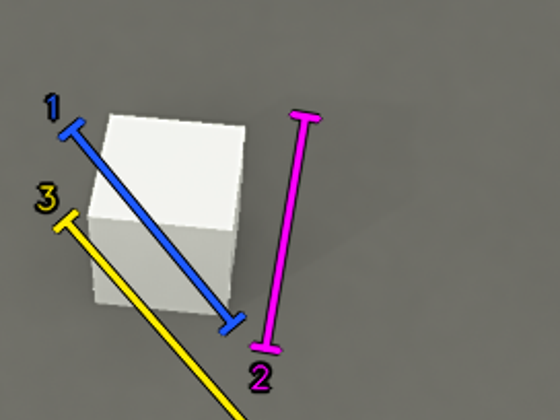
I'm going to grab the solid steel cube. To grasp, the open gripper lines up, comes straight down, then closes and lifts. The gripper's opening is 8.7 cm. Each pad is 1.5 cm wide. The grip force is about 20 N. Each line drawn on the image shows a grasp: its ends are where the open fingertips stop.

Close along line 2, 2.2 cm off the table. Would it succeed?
No.
